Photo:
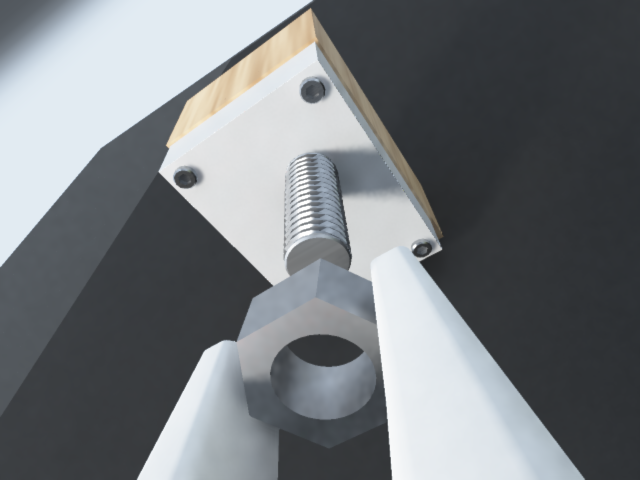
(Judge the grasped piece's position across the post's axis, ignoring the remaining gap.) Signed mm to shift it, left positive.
0.7 mm
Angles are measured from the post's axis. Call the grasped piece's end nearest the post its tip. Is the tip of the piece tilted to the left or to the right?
The tip is tilted to the right.
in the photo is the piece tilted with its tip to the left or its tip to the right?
right
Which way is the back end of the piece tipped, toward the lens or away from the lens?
Toward the lens
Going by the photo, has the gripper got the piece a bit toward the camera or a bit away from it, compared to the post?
A bit toward the camera, 3.3 mm.
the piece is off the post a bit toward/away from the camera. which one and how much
toward, 3.3 mm
